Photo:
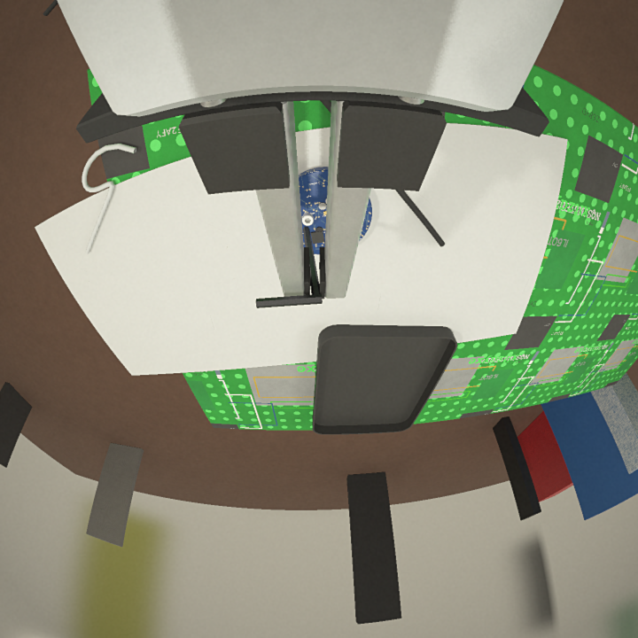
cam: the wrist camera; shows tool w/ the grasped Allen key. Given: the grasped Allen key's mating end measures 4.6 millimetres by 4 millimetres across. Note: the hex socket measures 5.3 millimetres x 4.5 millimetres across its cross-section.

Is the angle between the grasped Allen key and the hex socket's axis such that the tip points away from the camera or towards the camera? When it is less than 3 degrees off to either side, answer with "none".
none

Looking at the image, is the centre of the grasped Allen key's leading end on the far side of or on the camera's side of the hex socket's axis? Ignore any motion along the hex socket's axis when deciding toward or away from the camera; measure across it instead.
Camera's side

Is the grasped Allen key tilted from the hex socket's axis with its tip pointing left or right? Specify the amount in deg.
Left, 4 degrees

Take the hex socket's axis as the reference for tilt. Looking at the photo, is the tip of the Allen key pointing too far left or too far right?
It's pointing too far left.

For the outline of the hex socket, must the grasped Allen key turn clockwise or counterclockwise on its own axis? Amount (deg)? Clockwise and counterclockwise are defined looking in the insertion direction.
Can't tell exactly from this view: probably between 28 degrees clockwise and 18 degrees counterclockwise. I'd look again from closer, or from another side.
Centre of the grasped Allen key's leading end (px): (306,228)
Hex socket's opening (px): (307,220)
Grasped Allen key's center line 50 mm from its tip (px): (311,265)
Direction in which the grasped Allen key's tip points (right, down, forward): [-0.10, -0.66, 0.75]
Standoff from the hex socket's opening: 33 mm
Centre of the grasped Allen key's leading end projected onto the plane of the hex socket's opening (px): (306,211)
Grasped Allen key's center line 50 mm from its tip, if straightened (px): (305,266)
